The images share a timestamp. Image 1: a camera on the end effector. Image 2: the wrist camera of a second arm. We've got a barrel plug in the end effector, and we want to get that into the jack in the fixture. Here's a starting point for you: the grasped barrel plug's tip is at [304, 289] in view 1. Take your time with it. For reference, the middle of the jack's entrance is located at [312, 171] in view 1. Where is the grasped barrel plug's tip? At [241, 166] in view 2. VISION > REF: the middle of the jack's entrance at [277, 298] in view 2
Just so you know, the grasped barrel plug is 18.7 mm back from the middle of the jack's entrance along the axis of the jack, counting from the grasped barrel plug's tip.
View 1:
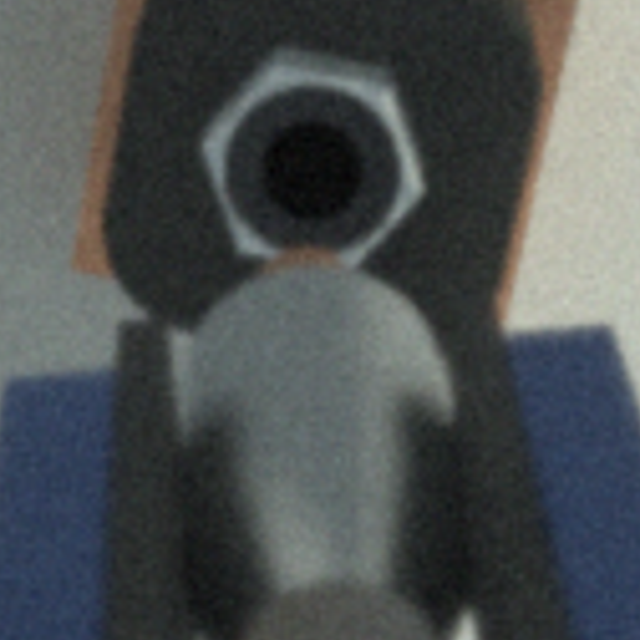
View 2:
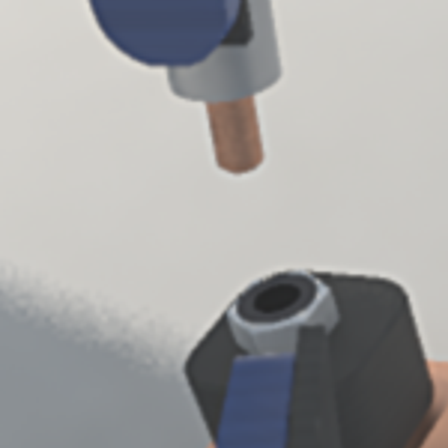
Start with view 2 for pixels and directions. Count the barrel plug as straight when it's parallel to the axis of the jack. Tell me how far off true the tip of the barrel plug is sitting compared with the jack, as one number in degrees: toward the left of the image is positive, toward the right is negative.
8°

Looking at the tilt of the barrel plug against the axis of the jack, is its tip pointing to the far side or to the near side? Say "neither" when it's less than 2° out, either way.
neither

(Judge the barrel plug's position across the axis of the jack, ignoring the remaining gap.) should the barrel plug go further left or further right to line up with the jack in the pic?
further left

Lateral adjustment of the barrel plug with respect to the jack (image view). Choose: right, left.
Left
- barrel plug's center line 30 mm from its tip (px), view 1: [330, 583]
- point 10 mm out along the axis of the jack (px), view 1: [306, 219]
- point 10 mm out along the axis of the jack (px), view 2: [253, 230]
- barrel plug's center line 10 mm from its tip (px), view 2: [227, 85]
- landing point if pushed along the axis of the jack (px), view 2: [287, 297]
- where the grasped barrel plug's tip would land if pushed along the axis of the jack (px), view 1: [314, 193]
